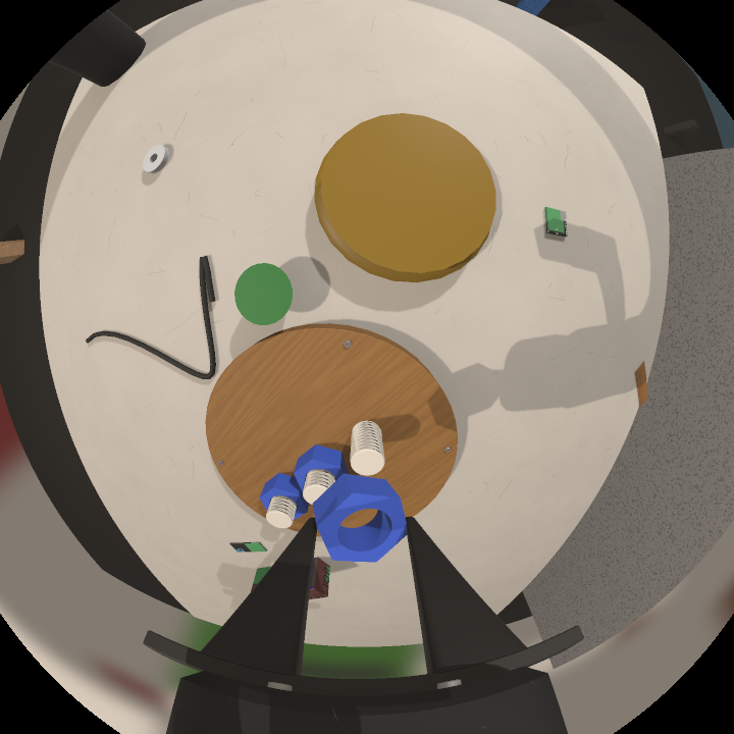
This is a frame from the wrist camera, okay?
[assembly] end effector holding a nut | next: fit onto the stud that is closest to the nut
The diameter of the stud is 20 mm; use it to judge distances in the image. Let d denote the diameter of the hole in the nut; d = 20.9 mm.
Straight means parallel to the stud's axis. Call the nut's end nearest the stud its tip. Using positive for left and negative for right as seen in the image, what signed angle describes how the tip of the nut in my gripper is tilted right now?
14°
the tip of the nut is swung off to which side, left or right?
left
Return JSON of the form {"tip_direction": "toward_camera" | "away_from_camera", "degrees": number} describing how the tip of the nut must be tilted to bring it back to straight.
{"tip_direction": "toward_camera", "degrees": 16}
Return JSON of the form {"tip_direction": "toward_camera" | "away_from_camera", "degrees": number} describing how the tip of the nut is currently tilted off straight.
{"tip_direction": "away_from_camera", "degrees": 16}
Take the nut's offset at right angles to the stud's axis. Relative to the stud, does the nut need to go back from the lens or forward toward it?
Back from the lens, 7 mm.
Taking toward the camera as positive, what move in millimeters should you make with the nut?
-7 mm
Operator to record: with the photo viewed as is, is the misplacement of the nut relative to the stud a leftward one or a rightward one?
Leftward
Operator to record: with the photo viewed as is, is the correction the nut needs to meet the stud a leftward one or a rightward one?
Rightward
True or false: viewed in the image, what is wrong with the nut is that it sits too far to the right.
False
